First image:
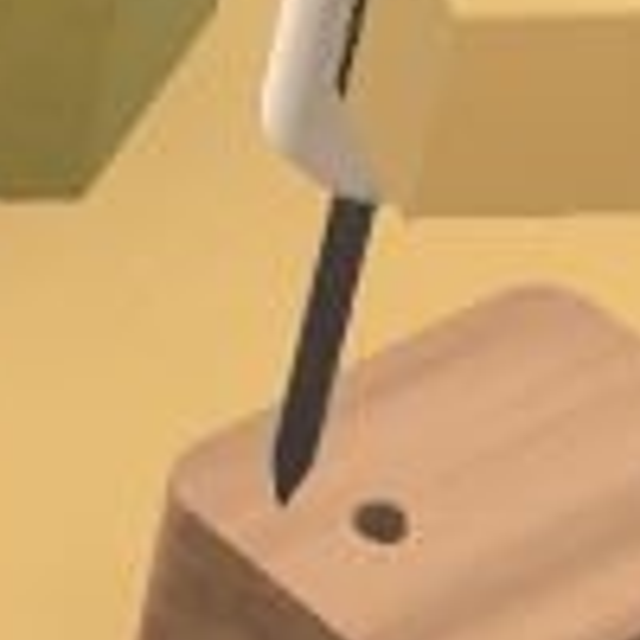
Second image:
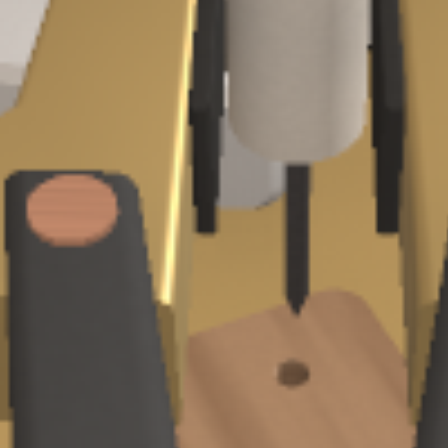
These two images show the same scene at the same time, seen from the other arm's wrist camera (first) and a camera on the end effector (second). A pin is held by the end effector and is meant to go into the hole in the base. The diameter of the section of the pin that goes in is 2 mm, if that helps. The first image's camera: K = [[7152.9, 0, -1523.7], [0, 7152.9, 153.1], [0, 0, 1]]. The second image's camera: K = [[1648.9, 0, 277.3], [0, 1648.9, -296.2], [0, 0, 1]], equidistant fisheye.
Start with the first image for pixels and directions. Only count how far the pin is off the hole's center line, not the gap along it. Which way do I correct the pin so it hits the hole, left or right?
right
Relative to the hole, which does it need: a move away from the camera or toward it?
away
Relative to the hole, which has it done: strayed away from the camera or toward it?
toward
